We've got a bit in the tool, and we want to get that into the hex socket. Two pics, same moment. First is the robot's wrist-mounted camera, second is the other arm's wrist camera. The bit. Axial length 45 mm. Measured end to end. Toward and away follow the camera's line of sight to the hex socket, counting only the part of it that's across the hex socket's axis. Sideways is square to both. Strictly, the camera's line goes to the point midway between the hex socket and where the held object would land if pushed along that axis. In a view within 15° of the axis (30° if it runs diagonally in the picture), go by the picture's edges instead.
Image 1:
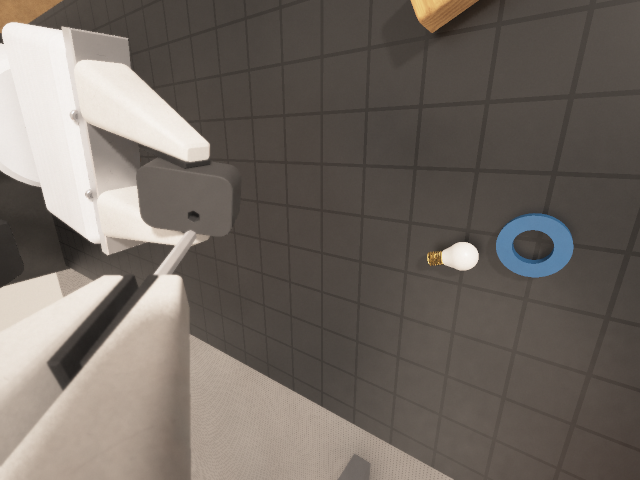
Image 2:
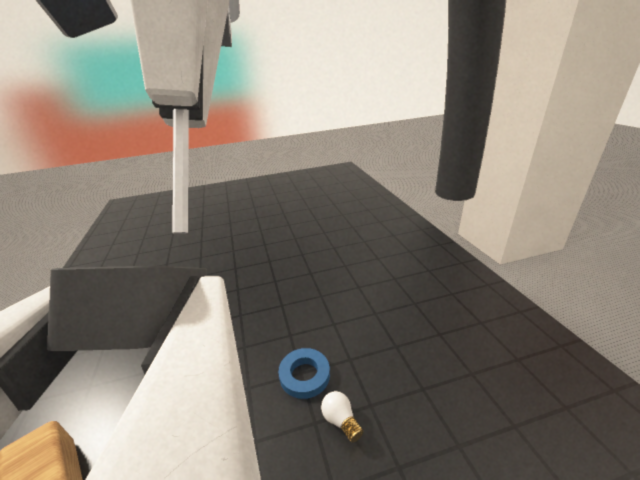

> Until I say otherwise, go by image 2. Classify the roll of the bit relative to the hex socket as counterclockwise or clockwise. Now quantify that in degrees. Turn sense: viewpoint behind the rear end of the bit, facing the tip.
counterclockwise, 7°

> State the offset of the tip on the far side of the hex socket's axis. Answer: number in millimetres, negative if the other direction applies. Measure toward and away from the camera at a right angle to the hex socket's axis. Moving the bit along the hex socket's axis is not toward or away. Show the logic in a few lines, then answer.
Image 2: tip at (180, 233), hex socket at (167, 268)
Image 1: tip at (191, 234), hex socket at (193, 216)
Let g be the gap along the axis, d the offset away from image 2's camera, and s the offset to the right in image 2
s ≈ 3.1 mm
In image 2 it looks 9.1 mm out along the axis: 1.0 g - 0.03 d = 9.1
In image 1 it looks 5.5 mm out along the axis: 0.51 g - 0.71 d + 0.48 s = 5.5
Solving: g = 9.1 mm, d = 0.9 mm
Final answer: 0.9
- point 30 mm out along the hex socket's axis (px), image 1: (159, 259)
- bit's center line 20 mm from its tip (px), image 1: (168, 265)
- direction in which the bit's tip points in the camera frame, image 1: [0.00, -0.49, 0.87]
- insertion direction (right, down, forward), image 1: [0.00, -0.49, 0.87]
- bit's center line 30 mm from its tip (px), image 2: (181, 125)
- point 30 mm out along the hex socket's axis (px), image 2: (168, 154)
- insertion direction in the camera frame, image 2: [0.03, 1.00, -0.08]
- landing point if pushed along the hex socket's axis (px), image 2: (179, 268)
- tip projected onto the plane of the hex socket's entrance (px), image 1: (199, 223)
